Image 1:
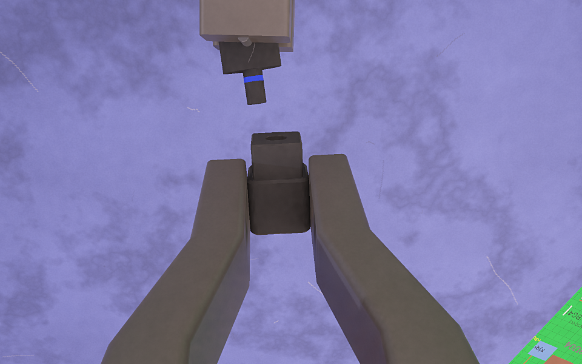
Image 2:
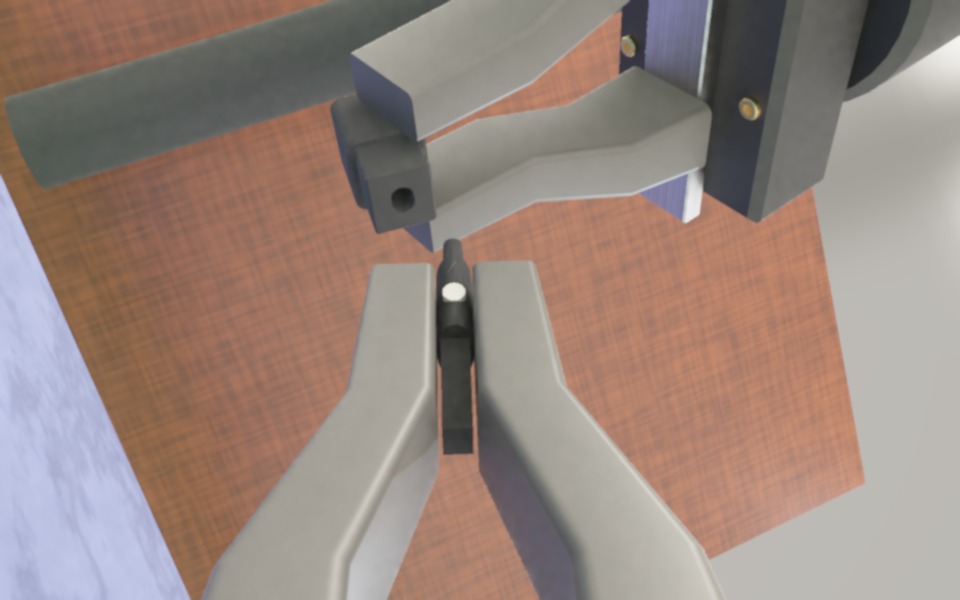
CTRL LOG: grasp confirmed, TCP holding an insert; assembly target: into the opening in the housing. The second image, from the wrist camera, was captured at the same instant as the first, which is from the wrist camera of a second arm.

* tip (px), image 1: (257, 103)
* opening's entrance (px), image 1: (276, 137)
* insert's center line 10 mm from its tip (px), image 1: (251, 61)
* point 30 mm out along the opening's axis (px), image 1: (270, 15)
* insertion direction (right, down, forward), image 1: [0.04, 0.93, 0.36]
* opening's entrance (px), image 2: (402, 200)
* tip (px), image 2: (452, 247)
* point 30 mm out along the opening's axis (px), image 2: (451, 318)
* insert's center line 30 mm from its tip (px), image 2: (456, 396)
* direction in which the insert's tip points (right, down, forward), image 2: [-0.04, -0.77, 0.64]
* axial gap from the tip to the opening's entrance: 10 mm
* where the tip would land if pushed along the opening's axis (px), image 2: (436, 211)
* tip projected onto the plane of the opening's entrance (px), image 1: (259, 145)
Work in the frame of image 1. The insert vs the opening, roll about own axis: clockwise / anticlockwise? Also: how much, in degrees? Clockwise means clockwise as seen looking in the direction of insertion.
clockwise, 3°
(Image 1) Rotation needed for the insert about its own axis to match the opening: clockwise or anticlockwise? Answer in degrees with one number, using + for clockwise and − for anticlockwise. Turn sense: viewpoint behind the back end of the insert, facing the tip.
-3
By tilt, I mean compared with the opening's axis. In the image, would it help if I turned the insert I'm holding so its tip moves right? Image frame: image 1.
No
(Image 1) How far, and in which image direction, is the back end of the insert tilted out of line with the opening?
5° to the left
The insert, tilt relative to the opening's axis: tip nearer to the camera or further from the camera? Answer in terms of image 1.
nearer
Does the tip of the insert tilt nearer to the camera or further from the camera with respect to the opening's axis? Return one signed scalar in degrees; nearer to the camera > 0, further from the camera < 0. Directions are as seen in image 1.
16
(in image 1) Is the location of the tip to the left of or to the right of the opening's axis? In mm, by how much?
left, 4 mm
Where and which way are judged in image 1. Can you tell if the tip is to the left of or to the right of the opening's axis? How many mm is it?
left, 4 mm
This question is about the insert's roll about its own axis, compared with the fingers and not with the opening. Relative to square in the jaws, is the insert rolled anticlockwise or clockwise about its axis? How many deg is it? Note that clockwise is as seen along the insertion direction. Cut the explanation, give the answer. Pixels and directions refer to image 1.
0°
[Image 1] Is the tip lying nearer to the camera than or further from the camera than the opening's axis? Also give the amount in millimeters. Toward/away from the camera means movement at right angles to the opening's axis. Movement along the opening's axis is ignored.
nearer, 6 mm
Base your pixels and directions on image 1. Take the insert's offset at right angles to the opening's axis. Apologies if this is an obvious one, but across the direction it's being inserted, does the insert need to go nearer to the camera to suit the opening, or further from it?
further
